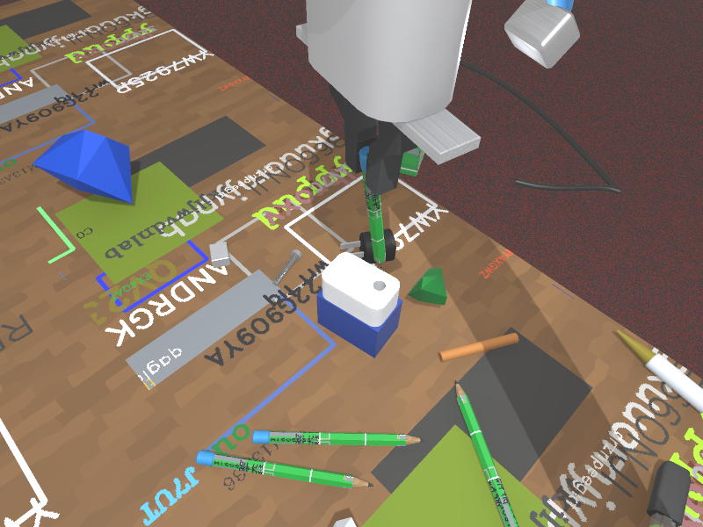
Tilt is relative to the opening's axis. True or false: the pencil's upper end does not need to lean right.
false
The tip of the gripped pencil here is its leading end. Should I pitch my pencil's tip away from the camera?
No.
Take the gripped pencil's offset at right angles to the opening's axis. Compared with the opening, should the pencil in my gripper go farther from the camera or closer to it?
It should go closer to the camera.
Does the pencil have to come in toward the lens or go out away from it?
in
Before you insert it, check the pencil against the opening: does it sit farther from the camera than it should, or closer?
Farther
